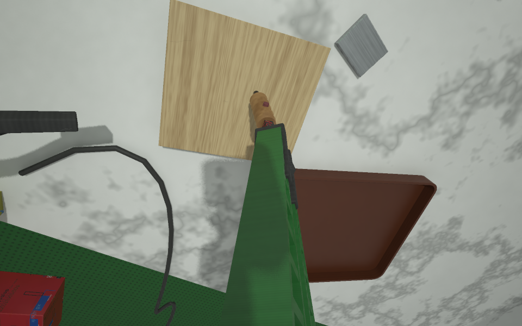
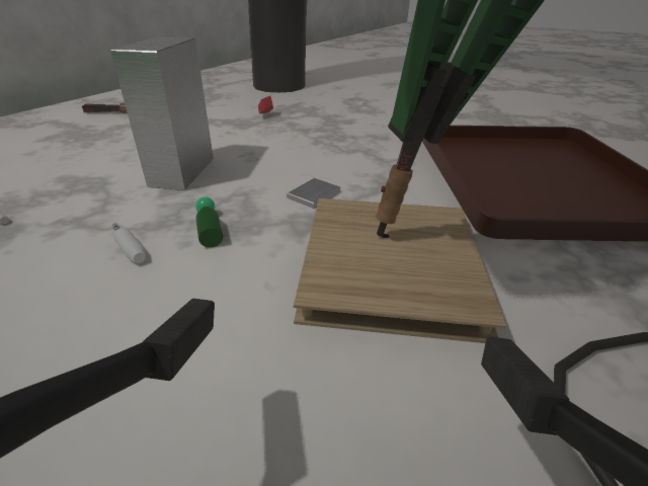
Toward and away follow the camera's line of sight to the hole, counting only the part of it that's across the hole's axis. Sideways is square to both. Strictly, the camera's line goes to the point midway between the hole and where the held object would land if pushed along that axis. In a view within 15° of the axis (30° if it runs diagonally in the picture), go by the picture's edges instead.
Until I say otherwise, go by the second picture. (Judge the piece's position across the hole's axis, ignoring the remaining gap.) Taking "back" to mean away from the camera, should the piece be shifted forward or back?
back
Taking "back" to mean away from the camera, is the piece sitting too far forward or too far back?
too far forward
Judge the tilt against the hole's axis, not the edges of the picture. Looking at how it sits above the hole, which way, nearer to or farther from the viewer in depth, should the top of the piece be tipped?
Toward the viewer
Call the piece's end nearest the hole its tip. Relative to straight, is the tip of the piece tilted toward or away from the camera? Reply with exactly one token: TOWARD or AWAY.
TOWARD
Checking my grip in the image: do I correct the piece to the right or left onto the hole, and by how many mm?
Right, 3.1 mm
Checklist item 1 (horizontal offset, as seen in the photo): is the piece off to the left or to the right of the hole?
Left
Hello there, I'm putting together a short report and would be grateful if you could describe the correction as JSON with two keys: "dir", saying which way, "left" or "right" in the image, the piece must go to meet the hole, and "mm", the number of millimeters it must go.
{"dir": "right", "mm": 3.1}
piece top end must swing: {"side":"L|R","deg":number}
{"side":"L","deg":10.2}
